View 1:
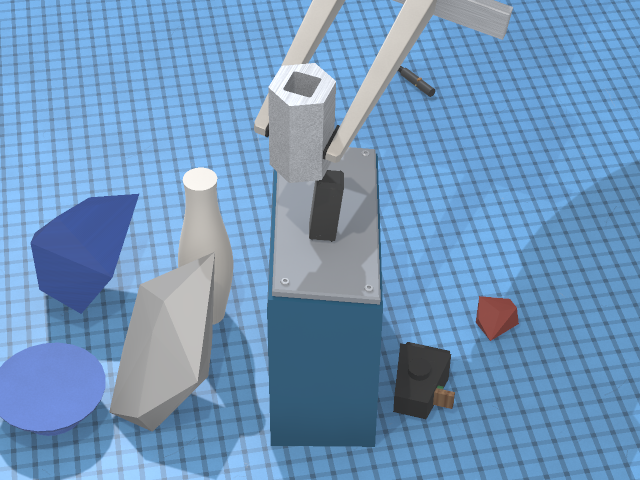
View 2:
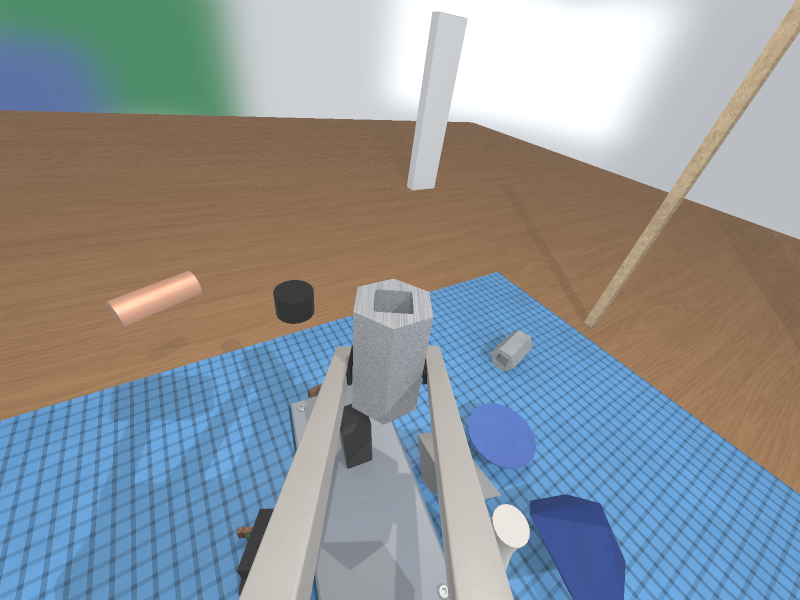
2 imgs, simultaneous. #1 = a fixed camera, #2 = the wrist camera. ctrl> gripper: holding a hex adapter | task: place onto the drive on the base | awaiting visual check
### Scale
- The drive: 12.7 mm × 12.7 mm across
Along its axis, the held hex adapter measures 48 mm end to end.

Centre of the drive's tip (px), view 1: [330, 176]
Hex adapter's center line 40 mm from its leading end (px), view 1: [302, 97]
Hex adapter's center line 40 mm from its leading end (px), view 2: [391, 318]
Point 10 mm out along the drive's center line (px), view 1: [333, 160]

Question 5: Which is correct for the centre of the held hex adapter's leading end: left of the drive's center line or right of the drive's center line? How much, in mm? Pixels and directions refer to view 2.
Right, 13.6 mm
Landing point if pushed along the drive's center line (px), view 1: [299, 174]
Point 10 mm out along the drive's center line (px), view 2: [351, 401]

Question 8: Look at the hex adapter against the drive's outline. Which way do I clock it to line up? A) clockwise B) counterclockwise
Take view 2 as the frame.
B
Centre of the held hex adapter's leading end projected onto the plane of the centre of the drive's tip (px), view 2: [384, 403]
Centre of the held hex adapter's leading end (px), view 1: [301, 161]
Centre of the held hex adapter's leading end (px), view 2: [384, 394]
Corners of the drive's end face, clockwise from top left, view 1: [319, 167], [341, 169], [342, 185], [319, 183]
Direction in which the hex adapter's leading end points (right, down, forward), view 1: [-0.02, 0.66, 0.75]

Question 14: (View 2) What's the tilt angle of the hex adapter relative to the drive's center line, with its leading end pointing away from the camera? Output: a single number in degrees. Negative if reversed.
-6

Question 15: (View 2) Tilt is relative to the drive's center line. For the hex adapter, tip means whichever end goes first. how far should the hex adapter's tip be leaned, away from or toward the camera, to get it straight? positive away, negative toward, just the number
+6°
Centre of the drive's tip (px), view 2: [352, 414]

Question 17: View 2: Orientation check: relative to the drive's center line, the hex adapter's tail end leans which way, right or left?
Right

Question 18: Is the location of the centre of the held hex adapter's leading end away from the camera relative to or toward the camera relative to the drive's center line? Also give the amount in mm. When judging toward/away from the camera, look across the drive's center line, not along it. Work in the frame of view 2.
Away, 3.8 mm

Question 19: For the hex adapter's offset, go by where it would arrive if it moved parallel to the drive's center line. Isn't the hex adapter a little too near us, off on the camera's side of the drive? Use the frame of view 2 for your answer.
No

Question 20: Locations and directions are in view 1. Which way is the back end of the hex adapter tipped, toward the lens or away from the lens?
Toward the lens

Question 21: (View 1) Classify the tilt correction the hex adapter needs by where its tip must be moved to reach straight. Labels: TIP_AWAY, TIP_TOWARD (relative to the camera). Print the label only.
TIP_TOWARD
